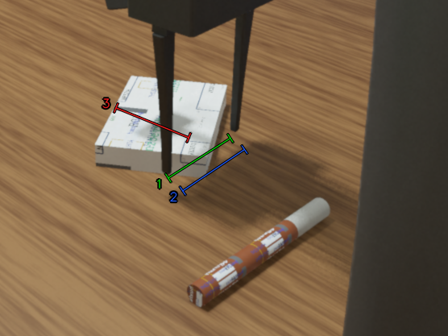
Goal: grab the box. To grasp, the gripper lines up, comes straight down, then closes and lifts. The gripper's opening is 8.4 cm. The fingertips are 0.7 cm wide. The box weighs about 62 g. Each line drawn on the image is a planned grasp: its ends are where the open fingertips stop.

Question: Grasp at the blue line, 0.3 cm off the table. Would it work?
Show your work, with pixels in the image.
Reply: Open fingertips: (182, 190) and (244, 149)
Way in: clear.
The fingers overlap it by 1.8 cm from their tips.
They meet a corner or a slope.
That's too steep for friction to hold.
Answer: No
